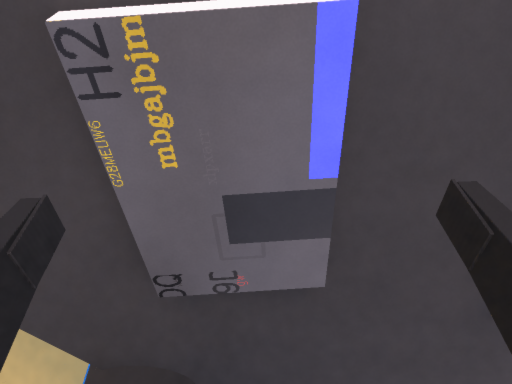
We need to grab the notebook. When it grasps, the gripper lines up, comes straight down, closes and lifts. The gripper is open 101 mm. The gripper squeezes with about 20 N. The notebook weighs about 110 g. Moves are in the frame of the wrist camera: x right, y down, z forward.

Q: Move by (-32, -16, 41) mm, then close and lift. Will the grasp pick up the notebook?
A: No

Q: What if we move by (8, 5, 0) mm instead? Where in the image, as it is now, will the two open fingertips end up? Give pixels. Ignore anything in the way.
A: (87, 232) and (472, 217)

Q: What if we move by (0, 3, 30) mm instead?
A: (106, 215) and (397, 203)

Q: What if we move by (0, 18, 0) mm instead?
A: (57, 283) and (442, 267)

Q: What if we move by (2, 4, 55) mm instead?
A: (135, 213) and (379, 204)
